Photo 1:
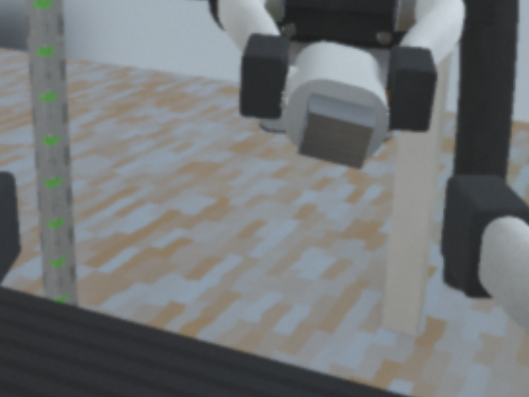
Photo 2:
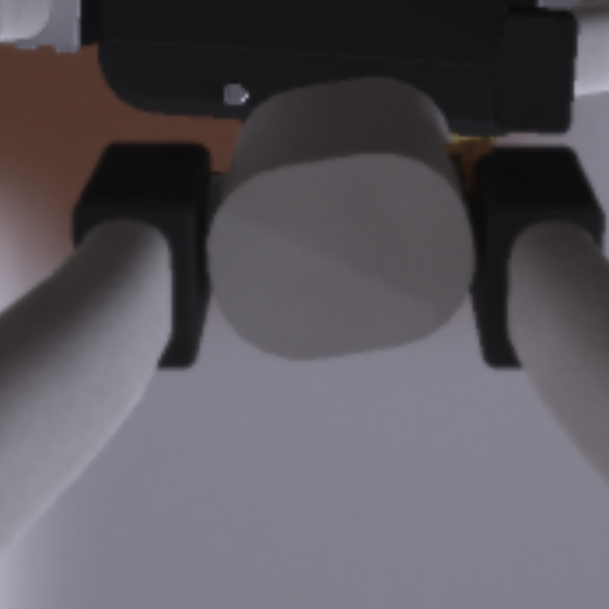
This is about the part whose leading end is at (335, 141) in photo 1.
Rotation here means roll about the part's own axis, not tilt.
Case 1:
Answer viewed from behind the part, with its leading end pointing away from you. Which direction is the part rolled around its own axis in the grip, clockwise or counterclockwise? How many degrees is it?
counterclockwise, 9.9 degrees
